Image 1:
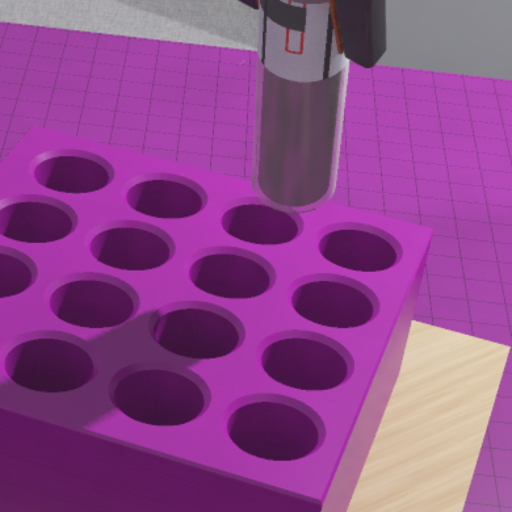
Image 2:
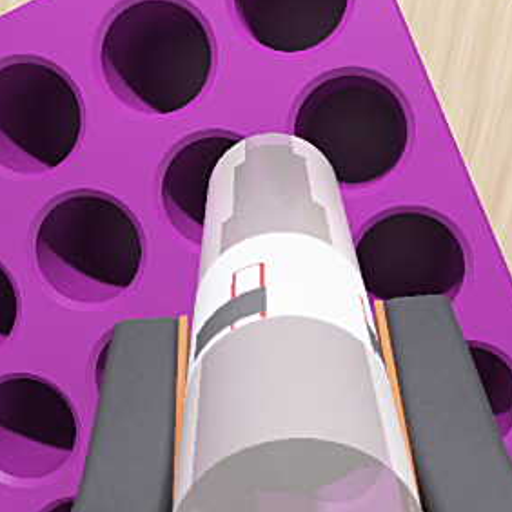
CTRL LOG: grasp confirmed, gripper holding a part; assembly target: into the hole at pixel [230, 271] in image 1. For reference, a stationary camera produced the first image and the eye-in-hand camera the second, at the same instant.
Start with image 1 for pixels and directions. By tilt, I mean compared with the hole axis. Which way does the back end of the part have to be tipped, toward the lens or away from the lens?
Away from the lens
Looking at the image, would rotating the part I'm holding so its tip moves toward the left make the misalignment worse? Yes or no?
No
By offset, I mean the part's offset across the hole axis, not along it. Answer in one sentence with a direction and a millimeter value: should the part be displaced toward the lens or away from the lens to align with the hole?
It should be displaced 9.4 mm away from the lens.
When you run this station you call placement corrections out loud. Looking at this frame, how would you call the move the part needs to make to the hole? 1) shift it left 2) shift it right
1
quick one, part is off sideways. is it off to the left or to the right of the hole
to the right
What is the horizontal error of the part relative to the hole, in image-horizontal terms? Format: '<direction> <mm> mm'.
right 15.7 mm
